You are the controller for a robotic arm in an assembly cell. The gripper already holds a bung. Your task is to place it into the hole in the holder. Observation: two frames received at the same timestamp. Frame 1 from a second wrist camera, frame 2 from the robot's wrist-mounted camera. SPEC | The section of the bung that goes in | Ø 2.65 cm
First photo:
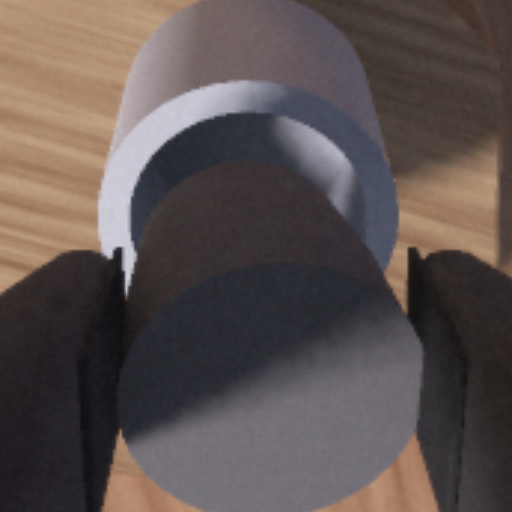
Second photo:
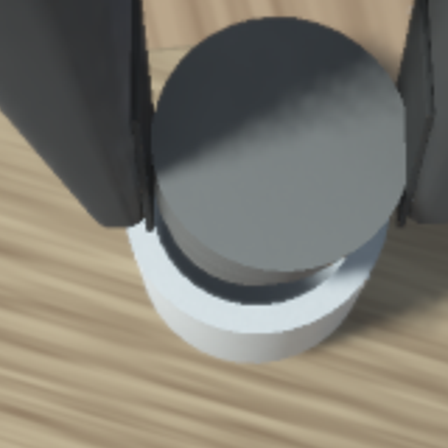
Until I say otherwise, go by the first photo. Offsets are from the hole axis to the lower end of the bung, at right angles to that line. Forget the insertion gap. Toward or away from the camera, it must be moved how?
Toward the camera
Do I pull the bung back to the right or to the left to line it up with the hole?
right
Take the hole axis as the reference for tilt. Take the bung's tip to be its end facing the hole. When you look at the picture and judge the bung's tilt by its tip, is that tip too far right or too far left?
The tip is too far left.
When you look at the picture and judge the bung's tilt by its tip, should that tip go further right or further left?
The tip should go further right.
